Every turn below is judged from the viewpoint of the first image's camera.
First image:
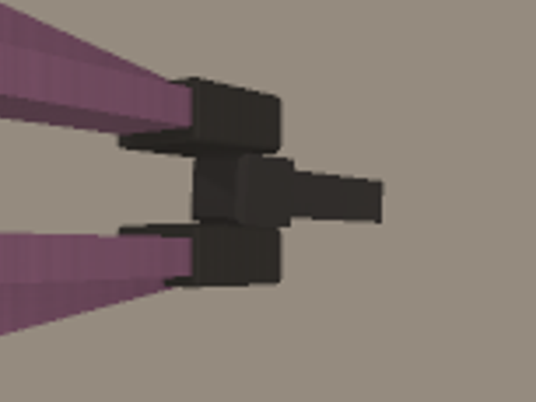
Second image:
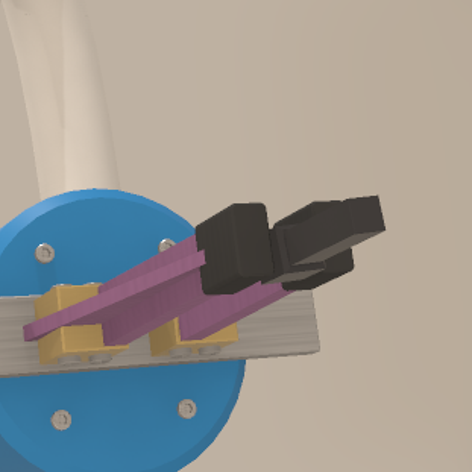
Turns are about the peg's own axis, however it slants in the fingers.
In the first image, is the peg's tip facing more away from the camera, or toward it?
away
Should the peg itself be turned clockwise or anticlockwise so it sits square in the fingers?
anticlockwise
